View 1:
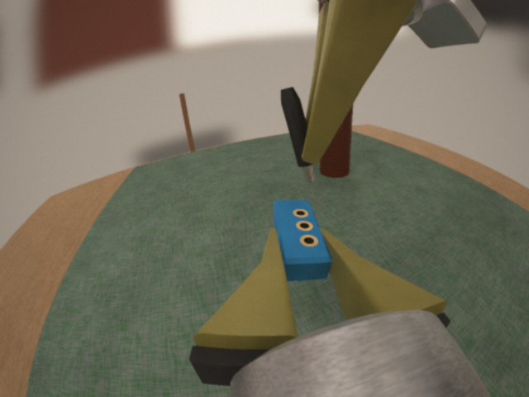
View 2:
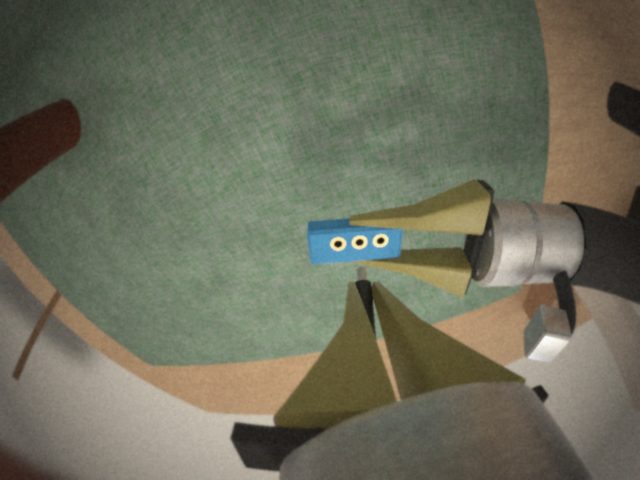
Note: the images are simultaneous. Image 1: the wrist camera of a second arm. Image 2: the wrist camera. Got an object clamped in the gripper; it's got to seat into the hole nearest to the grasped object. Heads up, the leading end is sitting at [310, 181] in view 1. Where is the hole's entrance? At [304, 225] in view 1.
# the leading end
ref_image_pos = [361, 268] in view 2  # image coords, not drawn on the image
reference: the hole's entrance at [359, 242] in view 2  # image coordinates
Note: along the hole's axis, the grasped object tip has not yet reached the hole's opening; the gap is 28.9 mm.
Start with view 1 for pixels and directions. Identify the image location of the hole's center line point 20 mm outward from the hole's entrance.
[308, 197]

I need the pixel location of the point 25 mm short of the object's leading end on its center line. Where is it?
[300, 139]

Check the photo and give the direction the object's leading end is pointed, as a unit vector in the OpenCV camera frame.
[0.29, 0.86, 0.42]

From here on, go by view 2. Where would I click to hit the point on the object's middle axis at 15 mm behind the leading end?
[362, 290]

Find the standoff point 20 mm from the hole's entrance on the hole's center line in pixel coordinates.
[363, 260]

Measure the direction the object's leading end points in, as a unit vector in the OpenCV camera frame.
[0.03, -0.76, 0.65]

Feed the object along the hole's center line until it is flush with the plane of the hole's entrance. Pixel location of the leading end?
[355, 241]

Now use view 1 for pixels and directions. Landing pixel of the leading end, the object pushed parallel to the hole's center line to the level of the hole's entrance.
[305, 223]

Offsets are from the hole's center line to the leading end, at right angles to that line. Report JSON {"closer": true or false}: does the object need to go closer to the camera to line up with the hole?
{"closer": true}

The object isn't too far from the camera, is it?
Yes, it is.

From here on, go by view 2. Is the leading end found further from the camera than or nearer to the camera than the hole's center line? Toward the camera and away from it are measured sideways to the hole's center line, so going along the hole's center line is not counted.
nearer

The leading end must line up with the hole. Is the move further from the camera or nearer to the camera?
further
